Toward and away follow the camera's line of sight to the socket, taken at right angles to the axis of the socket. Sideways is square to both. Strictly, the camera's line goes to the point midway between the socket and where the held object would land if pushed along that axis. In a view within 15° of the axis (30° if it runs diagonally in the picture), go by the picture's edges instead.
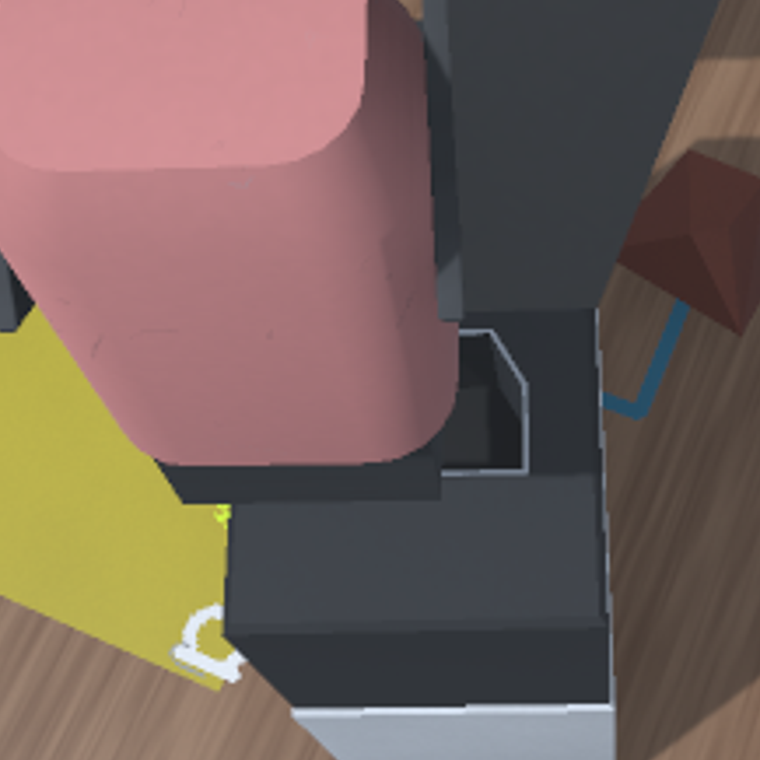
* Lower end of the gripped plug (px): (316, 421)
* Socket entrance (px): (416, 402)
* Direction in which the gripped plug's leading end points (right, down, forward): [0.06, 0.46, 0.88]
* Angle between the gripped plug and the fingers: 41 degrees
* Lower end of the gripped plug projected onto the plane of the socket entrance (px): (359, 509)
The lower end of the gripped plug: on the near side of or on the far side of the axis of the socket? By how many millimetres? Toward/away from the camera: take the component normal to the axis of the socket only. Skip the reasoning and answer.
Near side, 7 mm
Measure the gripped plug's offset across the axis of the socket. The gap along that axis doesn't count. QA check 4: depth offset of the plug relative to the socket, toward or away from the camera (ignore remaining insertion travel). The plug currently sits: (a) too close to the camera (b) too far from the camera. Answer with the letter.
a
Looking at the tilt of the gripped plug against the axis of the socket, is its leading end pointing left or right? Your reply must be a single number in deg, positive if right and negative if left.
-2
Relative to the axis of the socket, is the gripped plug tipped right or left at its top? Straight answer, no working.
Right
